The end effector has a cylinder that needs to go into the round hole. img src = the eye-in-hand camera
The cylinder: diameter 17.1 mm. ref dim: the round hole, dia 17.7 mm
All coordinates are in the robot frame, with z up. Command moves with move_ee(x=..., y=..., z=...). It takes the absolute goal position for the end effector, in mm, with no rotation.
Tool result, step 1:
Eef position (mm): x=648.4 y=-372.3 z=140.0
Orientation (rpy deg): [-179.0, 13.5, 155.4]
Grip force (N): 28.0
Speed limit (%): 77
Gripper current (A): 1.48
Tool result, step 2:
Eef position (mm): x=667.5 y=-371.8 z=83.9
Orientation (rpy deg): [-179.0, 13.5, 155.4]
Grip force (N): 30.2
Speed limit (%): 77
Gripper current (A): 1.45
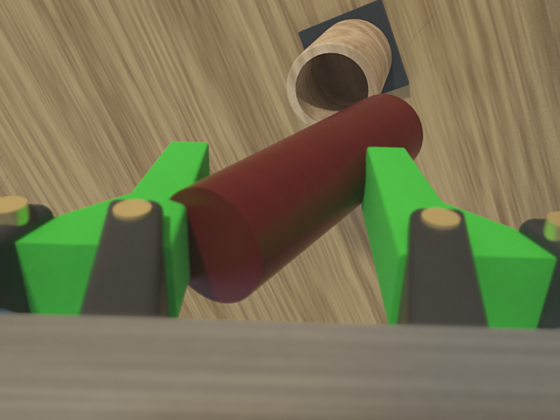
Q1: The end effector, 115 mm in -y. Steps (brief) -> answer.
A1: Now at x=667.5 y=-371.8 z=83.9
Move by x=0.0 y=-115.0 z=0.0
x: 667.5 + 0.0 = 667.5
y: -371.8 - 115.0 = -486.8
z: 83.9 + 0.0 = 83.9
Answer: move_ee(x=667.5, y=-486.8, z=83.9)
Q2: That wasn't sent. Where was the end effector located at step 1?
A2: x=648.4 y=-372.3 z=140.0
